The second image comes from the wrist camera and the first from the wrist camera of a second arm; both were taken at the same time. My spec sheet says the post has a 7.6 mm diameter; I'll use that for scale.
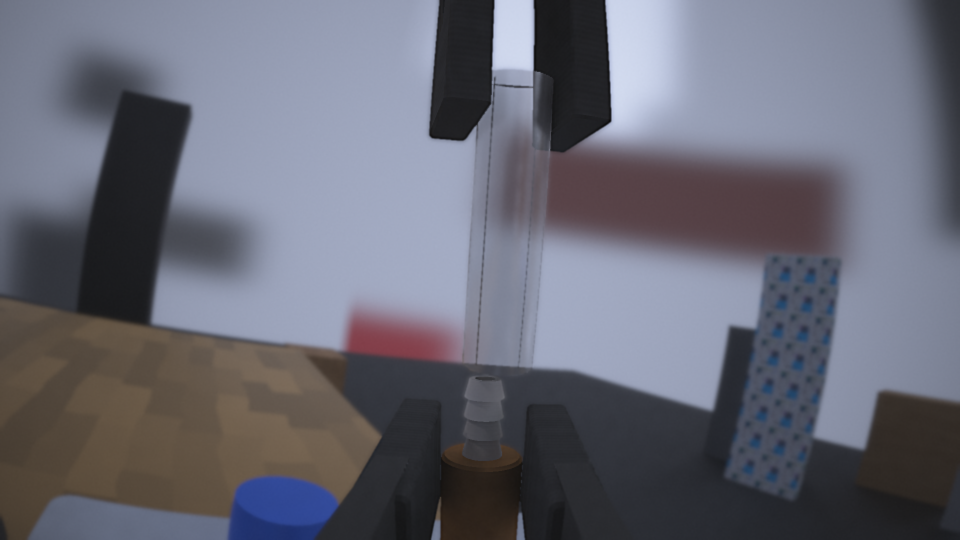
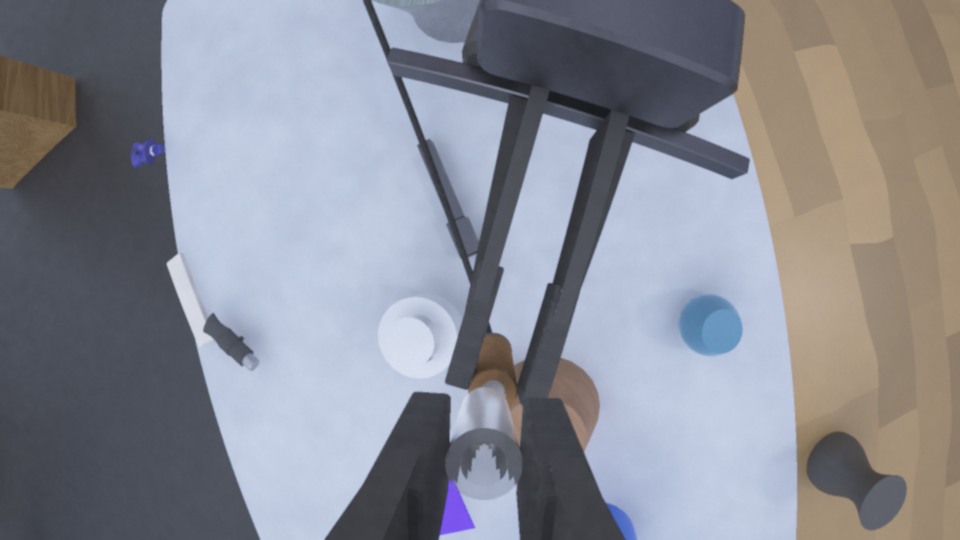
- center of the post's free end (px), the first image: [485, 378]
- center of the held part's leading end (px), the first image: [497, 364]
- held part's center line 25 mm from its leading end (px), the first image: [507, 229]
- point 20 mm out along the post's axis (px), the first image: [489, 270]
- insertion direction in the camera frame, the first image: [-0.04, 1.00, -0.03]
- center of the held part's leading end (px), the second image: [484, 410]
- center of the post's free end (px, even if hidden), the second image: [492, 407]
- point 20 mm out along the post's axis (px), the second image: [492, 435]
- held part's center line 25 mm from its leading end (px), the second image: [484, 430]
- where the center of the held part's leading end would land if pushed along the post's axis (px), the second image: [484, 407]
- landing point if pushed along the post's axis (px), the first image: [496, 378]
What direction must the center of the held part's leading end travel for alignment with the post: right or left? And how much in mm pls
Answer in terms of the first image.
left, 2 mm
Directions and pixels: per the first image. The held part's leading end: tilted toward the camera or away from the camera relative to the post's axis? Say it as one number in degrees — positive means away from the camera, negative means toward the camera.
9.4
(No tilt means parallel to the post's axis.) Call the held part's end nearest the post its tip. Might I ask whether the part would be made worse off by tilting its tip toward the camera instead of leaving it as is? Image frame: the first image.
No
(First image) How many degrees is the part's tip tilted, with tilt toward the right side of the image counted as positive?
-1.8°
